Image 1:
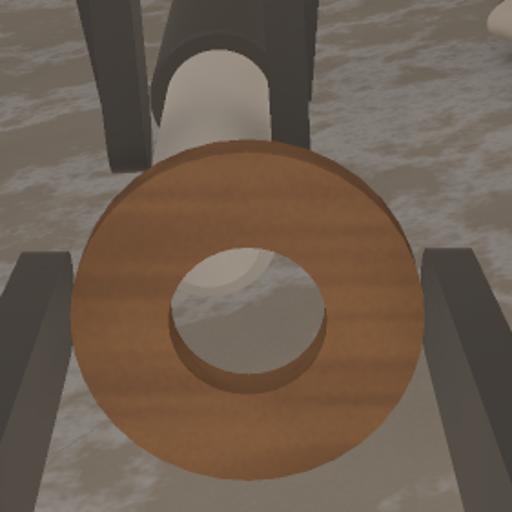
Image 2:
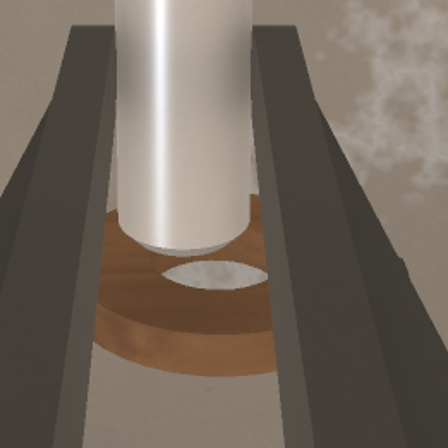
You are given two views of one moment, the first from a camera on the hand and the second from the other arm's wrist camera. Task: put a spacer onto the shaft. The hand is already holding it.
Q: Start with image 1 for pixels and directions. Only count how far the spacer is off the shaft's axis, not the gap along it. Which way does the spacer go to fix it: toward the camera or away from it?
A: Toward the camera, 5.3 mm.

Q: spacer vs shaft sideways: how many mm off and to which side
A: 4.8 mm, right

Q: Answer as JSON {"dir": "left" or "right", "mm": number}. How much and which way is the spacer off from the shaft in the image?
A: {"dir": "right", "mm": 4.8}

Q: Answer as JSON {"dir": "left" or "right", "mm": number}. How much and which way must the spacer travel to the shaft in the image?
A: {"dir": "left", "mm": 4.8}
